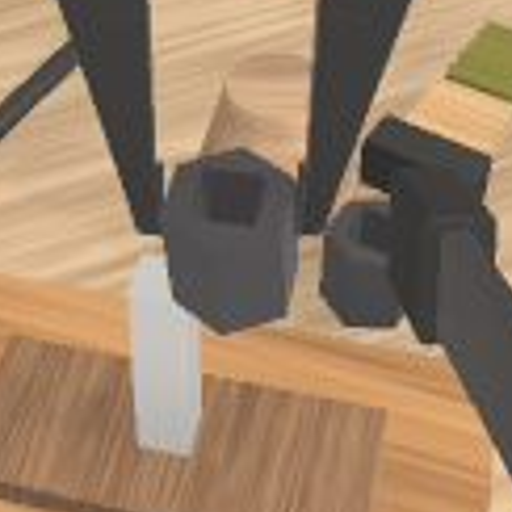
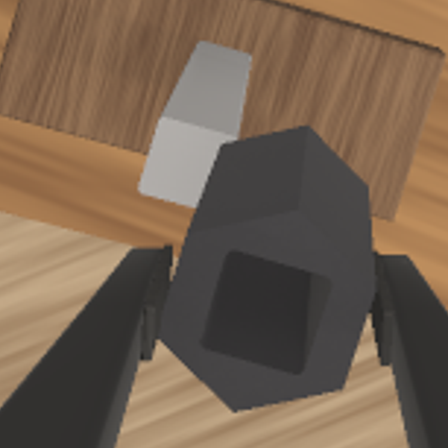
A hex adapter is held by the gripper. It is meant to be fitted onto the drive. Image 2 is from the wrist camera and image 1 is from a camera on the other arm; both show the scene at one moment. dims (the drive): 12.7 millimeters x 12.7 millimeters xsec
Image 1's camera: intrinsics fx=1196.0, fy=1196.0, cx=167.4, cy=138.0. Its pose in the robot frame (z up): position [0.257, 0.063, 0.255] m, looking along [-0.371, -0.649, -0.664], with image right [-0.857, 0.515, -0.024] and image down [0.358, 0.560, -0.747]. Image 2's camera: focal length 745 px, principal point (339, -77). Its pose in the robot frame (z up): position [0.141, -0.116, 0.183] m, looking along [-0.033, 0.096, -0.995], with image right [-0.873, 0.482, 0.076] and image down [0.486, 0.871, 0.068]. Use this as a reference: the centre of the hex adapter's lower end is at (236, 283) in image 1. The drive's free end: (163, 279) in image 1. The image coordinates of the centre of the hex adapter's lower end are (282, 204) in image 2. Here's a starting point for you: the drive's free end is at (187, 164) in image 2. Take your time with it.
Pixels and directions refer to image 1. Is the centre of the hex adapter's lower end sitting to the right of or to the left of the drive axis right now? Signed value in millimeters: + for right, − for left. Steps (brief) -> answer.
Leading end at (236, 283), drive at (163, 279)
Gap along the axis ≈ 3.7 mm
Pushed straight on, it lands at (235, 295)
Its miss has a component of 72.4 px right
Scale that way ≈ 4.83 px/mm
Offset = 72.4 / 4.83 = 15.0 mm
So: 15.0
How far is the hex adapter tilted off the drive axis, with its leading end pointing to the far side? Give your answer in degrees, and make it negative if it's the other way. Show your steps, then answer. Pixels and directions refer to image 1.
If it were straight, the hex adapter would be seen about 41° from end-on
It's seen about 38° from end-on
Its back end leans 41 - 38 = 3° to the near side, so its leading end points to the far side
So: 3
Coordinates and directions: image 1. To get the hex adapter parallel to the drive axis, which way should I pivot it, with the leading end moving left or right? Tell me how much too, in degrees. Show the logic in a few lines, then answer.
Leading end at (236, 283)
20 mm back along its center line: (229, 218)
If it were straight, that would be at (237, 214)
The difference has a component of 7.8 px left
At about 5.21 px/mm, that's 7.8 / 5.21 = 1.5 mm
Its back end leans asin(1.5 / 20) = 4° that way, so its leading end points right
So: left, 4°
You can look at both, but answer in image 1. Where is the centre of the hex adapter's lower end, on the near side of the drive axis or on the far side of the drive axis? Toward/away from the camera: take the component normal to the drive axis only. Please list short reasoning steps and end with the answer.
Image 1: leading end at (236, 283), drive at (163, 279)
Image 2: leading end at (282, 204), drive at (187, 164)
Let g be the gap along the axis, d the offset away from image 1's camera, and s the offset to the right in image 1
s ≈ 15.0 mm
In image 1 it looks -1.4 mm out along the axis: 0.66 g + 0.75 d - 0.03 s = -1.4
In image 2 it looks 1.7 mm out along the axis: 0.38 g - 0.89 d - 0.25 s = 1.7
Solving: g = 3.7 mm, d = -4.5 mm
So: near side
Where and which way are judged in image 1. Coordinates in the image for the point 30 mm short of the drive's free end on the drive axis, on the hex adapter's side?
(159, 175)
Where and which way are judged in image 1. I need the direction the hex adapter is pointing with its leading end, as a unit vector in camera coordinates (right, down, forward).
[0.10, 0.71, 0.70]
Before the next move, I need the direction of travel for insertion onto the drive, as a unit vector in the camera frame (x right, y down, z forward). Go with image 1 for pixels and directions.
[0.02, 0.75, 0.66]
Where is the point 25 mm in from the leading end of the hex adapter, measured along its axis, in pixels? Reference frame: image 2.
(266, 306)
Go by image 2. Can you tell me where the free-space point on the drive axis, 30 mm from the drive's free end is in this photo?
(155, 265)
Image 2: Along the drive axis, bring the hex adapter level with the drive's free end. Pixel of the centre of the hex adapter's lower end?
(282, 194)
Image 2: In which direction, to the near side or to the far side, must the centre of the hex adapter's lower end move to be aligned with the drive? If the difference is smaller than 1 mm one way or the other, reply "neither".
near side
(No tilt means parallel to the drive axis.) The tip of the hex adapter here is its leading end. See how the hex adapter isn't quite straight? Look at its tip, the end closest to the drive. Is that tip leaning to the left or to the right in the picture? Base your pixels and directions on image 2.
Right
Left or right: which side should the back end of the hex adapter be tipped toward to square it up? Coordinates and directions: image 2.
Right
